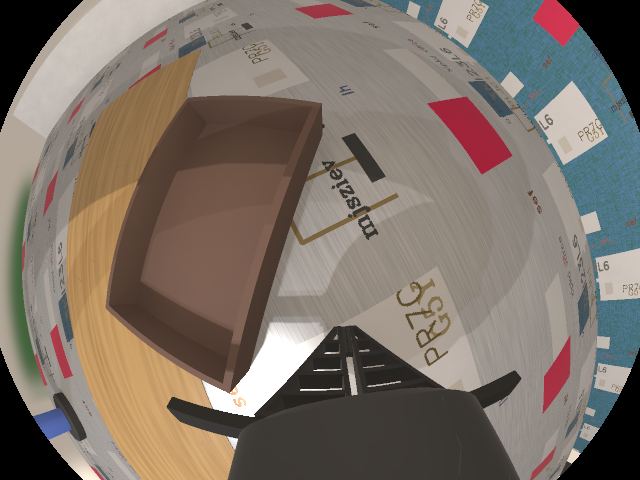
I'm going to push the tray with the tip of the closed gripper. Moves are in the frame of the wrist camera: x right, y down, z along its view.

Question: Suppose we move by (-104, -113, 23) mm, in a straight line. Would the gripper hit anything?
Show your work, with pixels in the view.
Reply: Path of the gripper's tip: (344, 328) to (193, 144)
Height above the table: 5 mm to 5 mm
After 33 mm, a finger hits the tray at (251, 298).
Answer: Yes.
